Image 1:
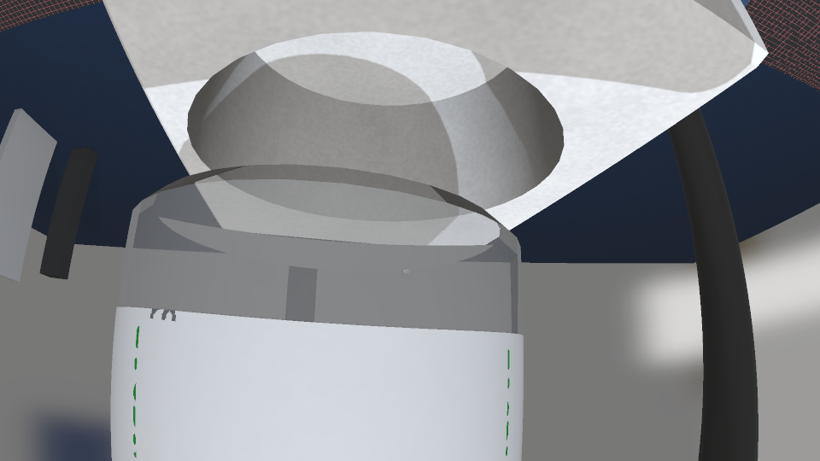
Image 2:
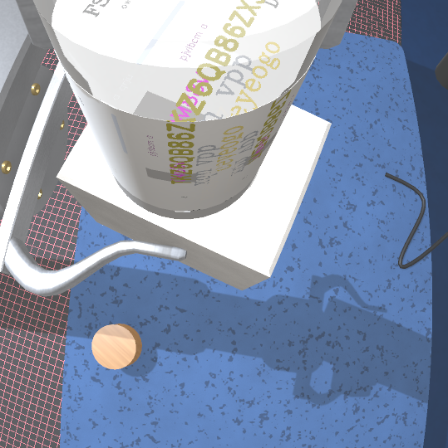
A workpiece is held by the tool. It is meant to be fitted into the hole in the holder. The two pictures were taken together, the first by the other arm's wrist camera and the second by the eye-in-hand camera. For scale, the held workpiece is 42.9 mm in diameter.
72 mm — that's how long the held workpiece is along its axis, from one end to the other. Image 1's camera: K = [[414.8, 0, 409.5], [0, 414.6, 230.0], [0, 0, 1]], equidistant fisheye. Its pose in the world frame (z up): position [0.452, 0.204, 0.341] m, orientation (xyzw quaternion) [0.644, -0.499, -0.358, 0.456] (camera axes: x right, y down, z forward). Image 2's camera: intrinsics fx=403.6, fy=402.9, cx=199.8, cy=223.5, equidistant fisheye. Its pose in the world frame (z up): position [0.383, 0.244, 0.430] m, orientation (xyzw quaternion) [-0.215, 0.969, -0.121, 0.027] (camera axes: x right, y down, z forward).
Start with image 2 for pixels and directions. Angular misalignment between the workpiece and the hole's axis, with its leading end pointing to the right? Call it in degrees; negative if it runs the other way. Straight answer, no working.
0
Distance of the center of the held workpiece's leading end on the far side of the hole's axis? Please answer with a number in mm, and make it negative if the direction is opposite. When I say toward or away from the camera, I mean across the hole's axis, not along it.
-4.8
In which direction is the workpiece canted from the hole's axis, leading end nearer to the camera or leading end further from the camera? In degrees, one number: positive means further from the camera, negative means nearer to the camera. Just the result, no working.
0
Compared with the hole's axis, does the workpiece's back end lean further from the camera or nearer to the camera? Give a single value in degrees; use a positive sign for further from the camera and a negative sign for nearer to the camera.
0
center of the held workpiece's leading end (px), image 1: (325, 238)
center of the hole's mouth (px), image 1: (373, 163)
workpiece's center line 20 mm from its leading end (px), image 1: (316, 417)
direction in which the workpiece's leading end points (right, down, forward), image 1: [0.02, -0.96, 0.28]
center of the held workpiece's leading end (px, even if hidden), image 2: (184, 147)
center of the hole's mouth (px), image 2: (189, 146)
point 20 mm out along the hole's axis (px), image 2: (190, 115)
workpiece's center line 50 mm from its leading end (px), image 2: (185, 32)
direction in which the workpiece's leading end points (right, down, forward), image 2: [-0.04, 0.22, 0.97]
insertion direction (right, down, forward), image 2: [-0.03, 0.23, 0.97]
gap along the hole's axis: 9.7 mm
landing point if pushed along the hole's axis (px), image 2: (184, 160)
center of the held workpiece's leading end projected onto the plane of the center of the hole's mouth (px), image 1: (332, 160)
